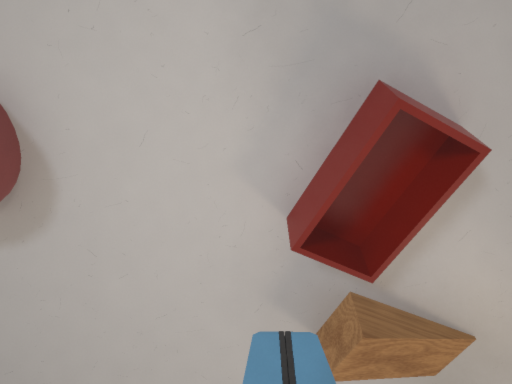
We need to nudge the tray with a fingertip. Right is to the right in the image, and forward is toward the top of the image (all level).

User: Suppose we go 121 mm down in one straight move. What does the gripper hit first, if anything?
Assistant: Nothing
